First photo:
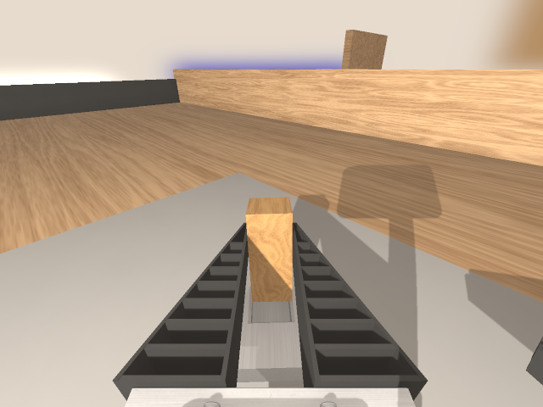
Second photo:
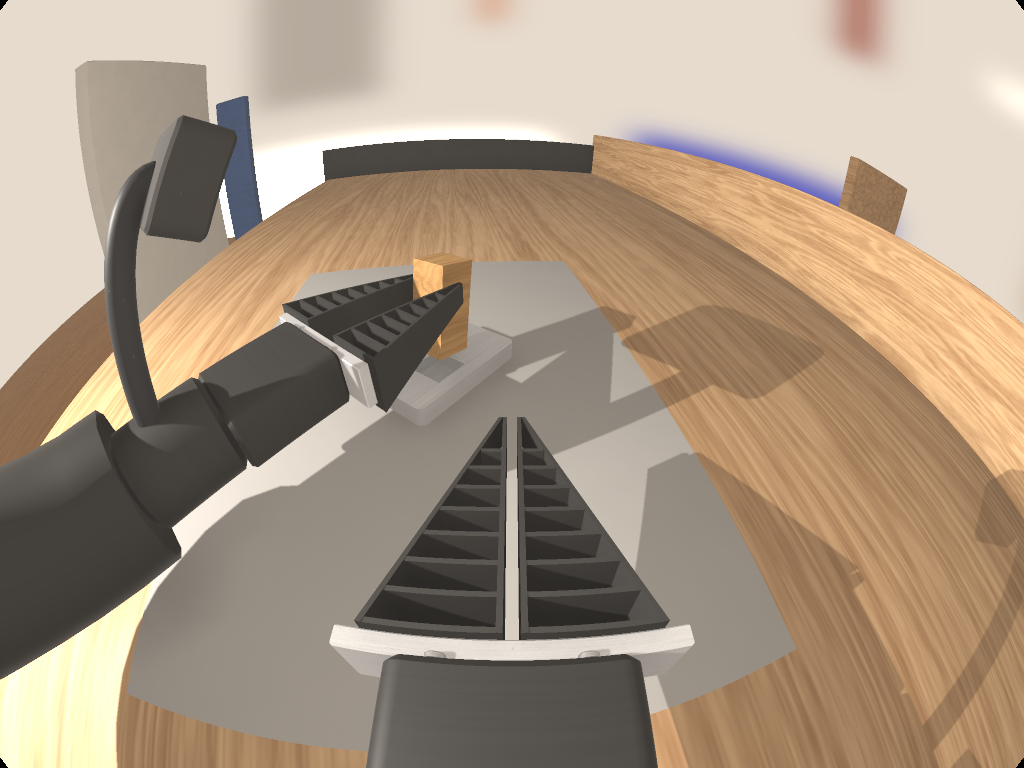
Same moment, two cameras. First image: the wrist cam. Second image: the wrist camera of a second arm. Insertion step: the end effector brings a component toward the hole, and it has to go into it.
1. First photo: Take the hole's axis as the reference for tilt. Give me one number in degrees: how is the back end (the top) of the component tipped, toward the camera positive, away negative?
-7.4°
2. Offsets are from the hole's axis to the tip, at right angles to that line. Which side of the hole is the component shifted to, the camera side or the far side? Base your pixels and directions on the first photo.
The far side, 3.0 mm.
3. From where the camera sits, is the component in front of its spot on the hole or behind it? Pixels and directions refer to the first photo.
behind
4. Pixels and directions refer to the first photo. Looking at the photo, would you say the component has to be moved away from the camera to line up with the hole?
No
